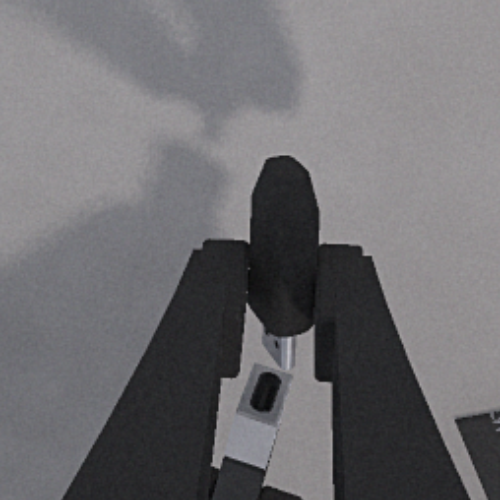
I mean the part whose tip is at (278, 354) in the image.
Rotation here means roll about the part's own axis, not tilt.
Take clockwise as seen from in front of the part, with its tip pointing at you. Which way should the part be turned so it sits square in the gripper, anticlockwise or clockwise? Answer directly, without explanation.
anticlockwise
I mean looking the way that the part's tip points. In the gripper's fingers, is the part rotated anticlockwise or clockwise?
anticlockwise
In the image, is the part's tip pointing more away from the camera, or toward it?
away
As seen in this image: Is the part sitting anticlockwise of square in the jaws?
yes
